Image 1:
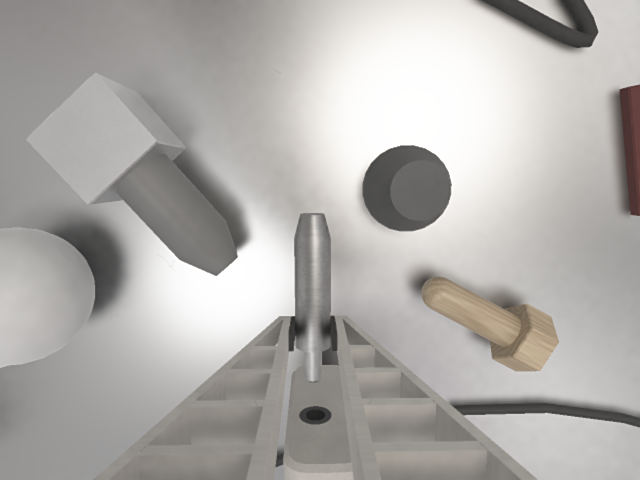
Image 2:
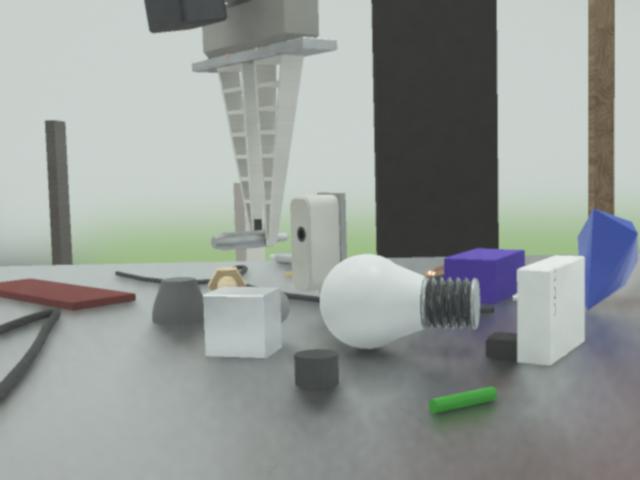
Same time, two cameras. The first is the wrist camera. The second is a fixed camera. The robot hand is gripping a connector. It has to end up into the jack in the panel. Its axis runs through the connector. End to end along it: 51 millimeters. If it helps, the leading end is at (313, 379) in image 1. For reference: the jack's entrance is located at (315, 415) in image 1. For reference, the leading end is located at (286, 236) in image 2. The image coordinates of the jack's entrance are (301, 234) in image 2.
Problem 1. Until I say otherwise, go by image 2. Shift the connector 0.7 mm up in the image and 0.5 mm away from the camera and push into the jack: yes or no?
Yes. It's already straight, so go ahead.
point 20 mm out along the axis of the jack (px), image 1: (315, 353)
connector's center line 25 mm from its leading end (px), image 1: (312, 300)
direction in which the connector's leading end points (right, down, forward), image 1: [0.00, 0.99, 0.15]
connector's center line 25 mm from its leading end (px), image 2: (251, 239)
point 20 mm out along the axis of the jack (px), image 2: (274, 236)
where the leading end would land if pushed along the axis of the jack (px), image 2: (301, 235)
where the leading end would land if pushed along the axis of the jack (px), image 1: (313, 414)
